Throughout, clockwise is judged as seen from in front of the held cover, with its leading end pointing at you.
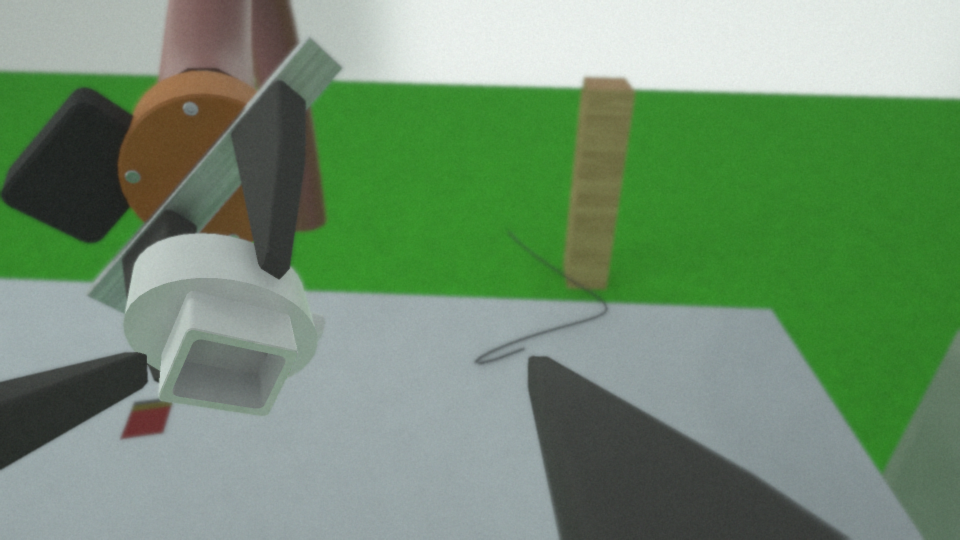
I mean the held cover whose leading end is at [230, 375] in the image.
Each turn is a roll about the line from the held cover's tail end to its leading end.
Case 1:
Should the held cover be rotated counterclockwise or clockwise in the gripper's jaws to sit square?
clockwise
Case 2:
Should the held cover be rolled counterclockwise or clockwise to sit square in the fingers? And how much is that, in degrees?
17° clockwise
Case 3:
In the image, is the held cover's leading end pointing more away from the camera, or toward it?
toward
